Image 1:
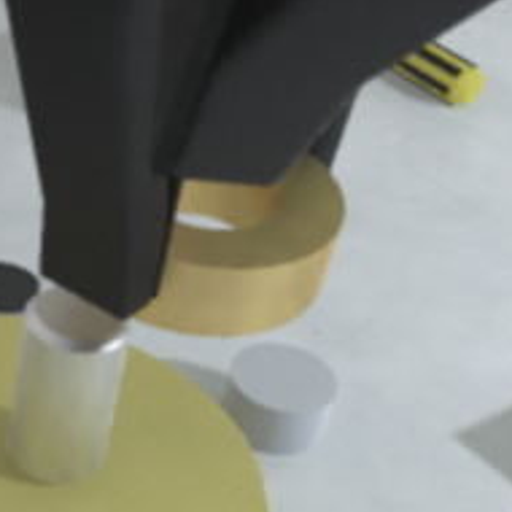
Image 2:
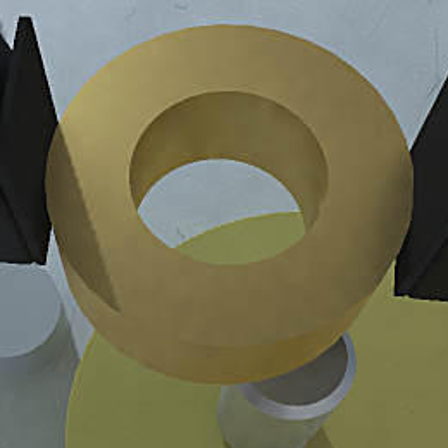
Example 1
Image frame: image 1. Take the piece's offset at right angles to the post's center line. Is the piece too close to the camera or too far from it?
Too far
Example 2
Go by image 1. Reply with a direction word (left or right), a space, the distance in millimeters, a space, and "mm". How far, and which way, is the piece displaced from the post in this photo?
right 20.6 mm
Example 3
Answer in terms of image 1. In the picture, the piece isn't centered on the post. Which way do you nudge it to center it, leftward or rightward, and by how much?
Leftward, 20.6 mm
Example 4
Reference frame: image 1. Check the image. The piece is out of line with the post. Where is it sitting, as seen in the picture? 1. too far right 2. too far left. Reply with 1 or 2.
1
